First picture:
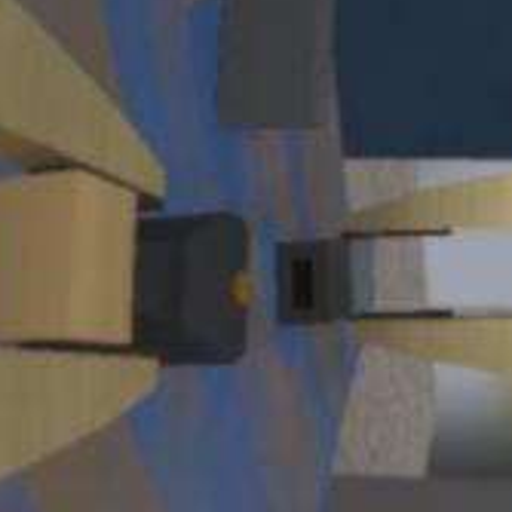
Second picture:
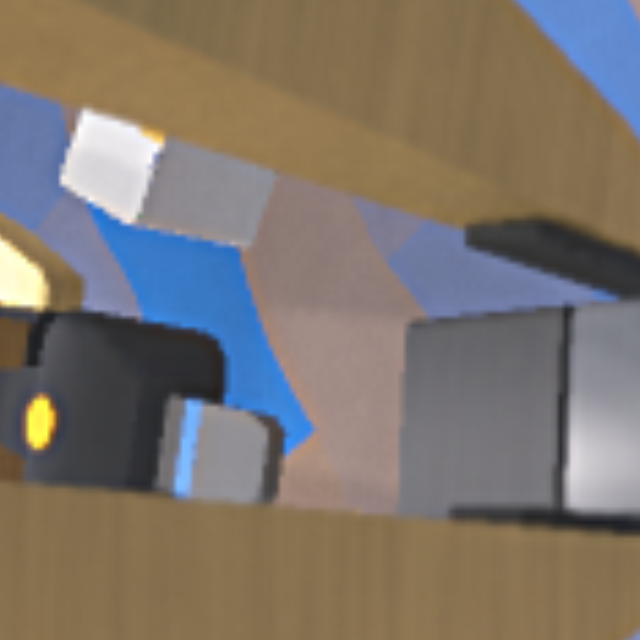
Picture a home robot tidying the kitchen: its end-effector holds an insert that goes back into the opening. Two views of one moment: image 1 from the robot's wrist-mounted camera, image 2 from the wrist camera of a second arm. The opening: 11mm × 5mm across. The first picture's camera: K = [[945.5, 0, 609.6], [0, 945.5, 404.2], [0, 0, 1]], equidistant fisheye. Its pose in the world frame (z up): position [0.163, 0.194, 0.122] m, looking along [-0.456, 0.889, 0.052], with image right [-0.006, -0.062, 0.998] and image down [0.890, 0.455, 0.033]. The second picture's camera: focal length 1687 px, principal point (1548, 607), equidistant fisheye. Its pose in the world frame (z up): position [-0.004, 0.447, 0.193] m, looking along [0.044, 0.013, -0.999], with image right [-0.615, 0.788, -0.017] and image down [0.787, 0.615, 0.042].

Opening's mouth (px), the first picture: (301, 283)
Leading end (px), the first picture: (246, 304)
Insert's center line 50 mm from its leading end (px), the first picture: (111, 275)
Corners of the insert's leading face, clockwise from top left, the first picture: (240, 286), (253, 286), (252, 322), (240, 322)
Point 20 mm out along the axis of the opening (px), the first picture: (268, 290)
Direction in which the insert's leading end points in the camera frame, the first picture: [0.03, -0.02, 1.00]
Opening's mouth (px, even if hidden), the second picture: (443, 429)
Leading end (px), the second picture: (272, 465)
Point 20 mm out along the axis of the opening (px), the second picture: (301, 439)
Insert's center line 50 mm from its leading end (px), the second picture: (27, 410)
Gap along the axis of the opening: 26.7 mm
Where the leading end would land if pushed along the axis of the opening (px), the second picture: (457, 453)
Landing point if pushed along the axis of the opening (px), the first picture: (292, 293)

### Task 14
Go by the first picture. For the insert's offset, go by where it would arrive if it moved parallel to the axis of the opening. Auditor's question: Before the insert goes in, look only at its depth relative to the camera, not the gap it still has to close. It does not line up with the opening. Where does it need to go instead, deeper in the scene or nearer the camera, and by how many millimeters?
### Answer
Nearer the camera, 2.5 mm

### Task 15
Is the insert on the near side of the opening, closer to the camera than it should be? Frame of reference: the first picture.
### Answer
No

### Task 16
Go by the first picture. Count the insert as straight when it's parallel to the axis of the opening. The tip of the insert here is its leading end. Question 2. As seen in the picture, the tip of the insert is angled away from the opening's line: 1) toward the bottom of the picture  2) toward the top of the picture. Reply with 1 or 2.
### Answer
1

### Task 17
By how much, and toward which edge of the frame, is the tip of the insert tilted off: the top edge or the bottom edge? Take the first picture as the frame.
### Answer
10° toward the bottom edge

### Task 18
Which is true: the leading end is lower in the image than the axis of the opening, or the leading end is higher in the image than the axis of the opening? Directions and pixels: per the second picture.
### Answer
Lower

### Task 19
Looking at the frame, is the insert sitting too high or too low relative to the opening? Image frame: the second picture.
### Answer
Too low

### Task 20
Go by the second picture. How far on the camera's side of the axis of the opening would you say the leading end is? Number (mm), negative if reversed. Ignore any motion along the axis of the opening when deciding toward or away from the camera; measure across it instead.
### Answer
-1.9
